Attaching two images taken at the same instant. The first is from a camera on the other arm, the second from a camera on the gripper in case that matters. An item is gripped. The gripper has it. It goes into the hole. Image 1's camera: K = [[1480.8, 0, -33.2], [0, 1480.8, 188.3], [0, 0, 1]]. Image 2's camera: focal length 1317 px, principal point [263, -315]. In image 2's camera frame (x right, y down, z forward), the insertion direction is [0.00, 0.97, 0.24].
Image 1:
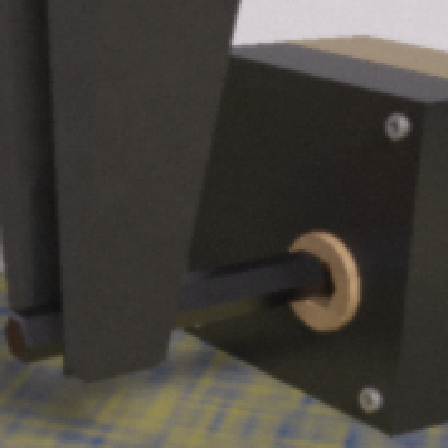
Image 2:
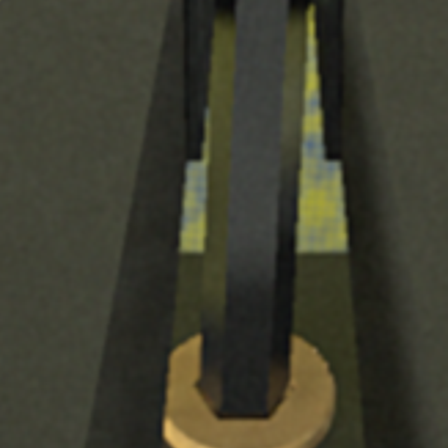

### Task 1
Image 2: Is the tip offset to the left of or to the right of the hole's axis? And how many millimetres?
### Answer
left, 0.1 mm
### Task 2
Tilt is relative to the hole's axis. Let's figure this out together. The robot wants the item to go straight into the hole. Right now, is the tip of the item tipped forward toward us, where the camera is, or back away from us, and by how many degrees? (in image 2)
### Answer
Forward toward us, 3 degrees.
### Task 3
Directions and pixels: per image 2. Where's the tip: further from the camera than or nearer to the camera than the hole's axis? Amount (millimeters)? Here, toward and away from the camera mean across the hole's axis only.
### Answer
nearer, 2.2 mm
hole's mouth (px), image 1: [316, 282]
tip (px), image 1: [311, 272]
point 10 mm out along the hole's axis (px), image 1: [276, 289]
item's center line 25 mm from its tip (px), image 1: [203, 296]
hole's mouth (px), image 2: [244, 385]
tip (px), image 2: [244, 389]
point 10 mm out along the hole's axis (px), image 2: [244, 304]
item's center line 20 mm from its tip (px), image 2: [252, 214]
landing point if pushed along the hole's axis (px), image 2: [244, 401]
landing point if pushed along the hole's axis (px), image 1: [317, 271]
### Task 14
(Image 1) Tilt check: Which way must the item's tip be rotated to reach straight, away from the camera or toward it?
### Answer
The tip must be rotated 4° away from the camera.
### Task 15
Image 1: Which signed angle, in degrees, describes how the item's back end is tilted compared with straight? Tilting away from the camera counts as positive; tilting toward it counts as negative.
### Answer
+4°
